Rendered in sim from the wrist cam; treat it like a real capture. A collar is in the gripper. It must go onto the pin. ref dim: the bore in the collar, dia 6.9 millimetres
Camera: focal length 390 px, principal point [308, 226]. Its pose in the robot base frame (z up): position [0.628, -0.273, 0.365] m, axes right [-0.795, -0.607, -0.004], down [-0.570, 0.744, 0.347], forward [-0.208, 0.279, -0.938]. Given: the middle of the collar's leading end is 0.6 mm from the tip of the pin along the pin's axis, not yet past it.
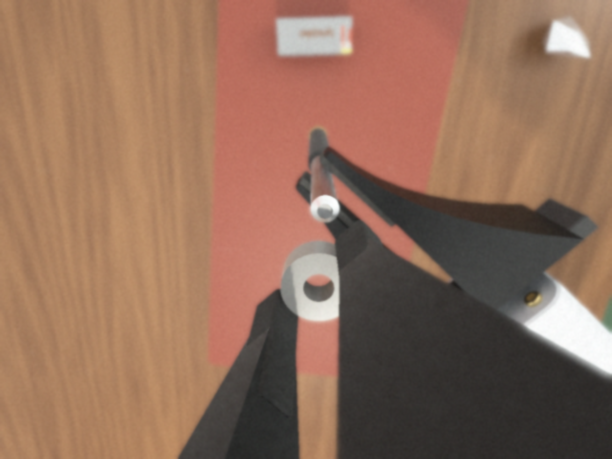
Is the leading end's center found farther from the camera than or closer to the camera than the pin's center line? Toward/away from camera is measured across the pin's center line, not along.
farther
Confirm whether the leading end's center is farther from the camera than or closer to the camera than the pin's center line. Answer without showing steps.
farther
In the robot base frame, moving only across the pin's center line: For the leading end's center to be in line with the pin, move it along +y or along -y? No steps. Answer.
-y
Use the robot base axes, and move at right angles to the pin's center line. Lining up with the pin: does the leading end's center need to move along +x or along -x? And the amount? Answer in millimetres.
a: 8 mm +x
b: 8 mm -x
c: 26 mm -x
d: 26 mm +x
a
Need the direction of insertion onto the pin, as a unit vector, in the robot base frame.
[0.00, -0.01, -1.00]
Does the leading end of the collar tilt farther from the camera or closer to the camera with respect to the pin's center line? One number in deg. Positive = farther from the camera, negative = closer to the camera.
0
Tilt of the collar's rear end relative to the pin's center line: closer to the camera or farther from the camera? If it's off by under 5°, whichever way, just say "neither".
neither
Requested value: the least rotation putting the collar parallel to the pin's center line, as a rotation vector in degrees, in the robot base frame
[0, 0, 0]
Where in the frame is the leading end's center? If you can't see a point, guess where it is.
[318, 272]
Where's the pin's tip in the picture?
[325, 211]
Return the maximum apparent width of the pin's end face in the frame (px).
16
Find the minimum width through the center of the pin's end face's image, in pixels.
15
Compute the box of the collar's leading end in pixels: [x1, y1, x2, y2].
[282, 240, 353, 303]
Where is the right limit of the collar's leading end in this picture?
[353, 271]
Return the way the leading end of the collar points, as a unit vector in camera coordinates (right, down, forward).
[0.01, -0.35, 0.94]
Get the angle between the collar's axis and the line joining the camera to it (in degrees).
27
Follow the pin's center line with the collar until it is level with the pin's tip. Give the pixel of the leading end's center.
[318, 271]
